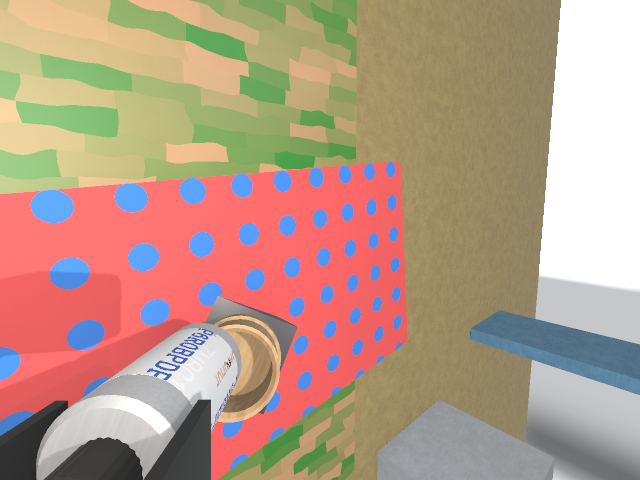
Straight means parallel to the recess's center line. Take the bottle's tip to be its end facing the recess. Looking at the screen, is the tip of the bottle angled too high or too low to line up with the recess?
Too high
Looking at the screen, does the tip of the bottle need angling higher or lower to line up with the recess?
Lower
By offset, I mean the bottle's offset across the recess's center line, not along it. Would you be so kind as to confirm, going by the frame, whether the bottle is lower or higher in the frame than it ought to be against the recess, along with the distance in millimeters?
Higher, 9 mm
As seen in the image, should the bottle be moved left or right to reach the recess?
Right
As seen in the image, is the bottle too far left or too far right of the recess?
Too far left
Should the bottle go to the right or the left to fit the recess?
It should go to the right.
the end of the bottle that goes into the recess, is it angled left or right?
right
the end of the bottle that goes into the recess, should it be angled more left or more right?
left
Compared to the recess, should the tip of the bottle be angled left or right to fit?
Left.
